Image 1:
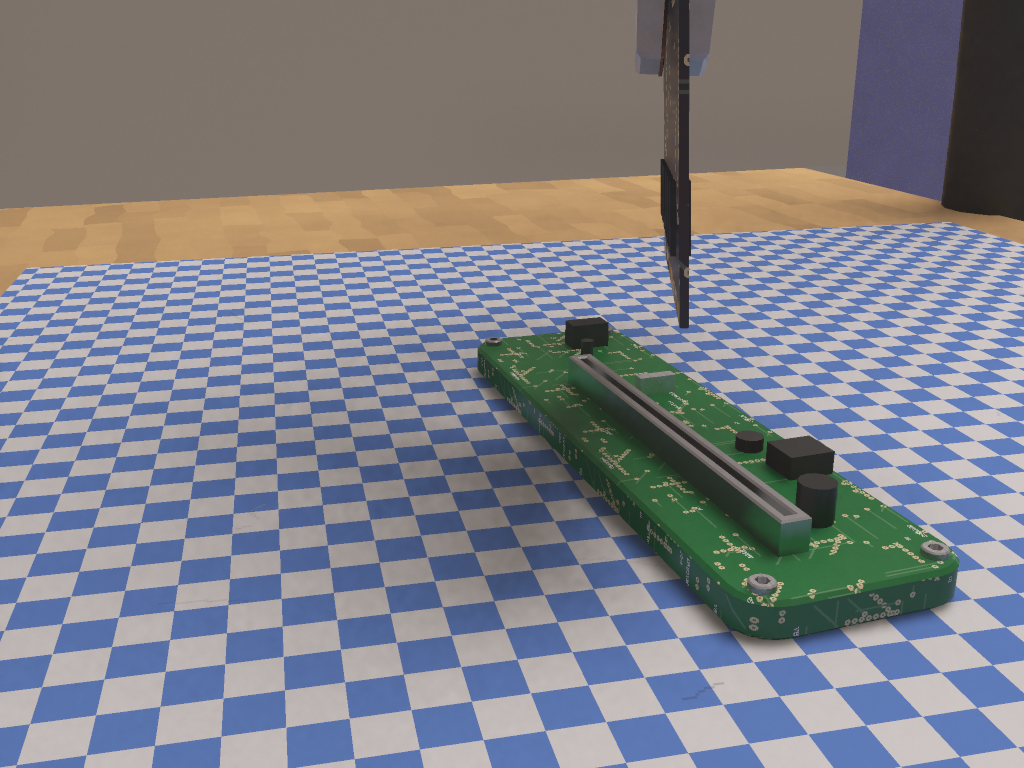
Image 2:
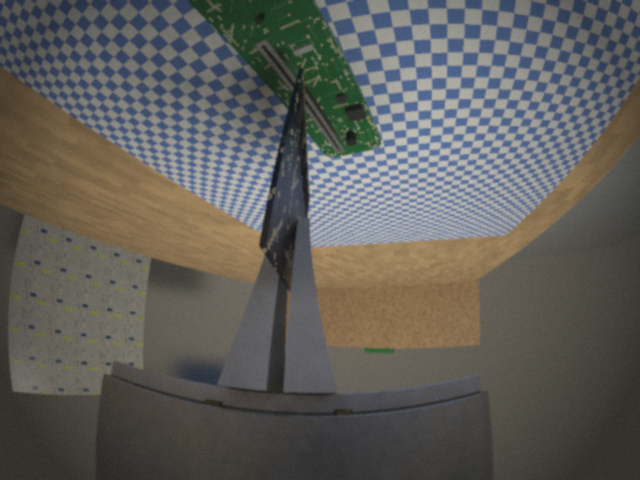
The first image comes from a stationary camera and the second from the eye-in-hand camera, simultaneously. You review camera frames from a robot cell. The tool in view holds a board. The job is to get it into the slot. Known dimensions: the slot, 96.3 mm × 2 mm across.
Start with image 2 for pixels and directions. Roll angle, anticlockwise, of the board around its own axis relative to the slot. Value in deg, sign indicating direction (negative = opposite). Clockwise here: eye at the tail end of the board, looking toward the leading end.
-25
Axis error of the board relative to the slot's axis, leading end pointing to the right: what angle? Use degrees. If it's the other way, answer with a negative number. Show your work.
Leading end at (306, 149)
50 mm back along its center line: (293, 240)
If it were straight, that would be at (299, 244)
The difference has a component of 6.3 px to the left
At about 2.35 px/mm, that's 6.3 / 2.35 = 2.7 mm
Its tail end leans asin(2.7 / 50) = 3° that way, so its leading end points to the right
So: 3
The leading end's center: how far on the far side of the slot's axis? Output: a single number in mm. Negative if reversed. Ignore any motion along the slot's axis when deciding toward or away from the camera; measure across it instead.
0.0
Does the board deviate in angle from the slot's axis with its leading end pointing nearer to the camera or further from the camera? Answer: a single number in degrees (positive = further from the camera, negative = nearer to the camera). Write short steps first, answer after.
If it were straight, the board would be seen about 53° from end-on
It's seen about 49° from end-on
Its tail end leans 53 - 49 = 4° nearer to the camera, so its leading end points further from the camera
So: 4
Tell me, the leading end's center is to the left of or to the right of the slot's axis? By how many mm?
Right, 0.1 mm
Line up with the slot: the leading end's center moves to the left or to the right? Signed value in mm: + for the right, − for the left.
-0.1
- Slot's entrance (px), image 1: (667, 420)
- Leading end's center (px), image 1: (674, 281)
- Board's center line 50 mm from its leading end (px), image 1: (673, 31)
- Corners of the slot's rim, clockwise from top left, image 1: (582, 359), (589, 358), (788, 508), (778, 509)
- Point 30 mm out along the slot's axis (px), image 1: (673, 287)
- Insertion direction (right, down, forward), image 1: [0.00, 0.95, 0.33]
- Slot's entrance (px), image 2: (309, 107)
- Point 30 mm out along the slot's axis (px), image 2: (306, 147)
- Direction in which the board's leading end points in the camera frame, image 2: [0.08, -0.93, 0.36]
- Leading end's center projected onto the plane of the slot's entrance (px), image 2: (309, 107)
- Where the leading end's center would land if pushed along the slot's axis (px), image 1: (667, 420)
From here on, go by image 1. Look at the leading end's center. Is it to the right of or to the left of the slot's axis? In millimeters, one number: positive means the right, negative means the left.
0.1
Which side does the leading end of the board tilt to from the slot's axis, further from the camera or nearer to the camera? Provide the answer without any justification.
Nearer
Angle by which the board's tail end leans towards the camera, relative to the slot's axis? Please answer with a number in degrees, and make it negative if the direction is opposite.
-4
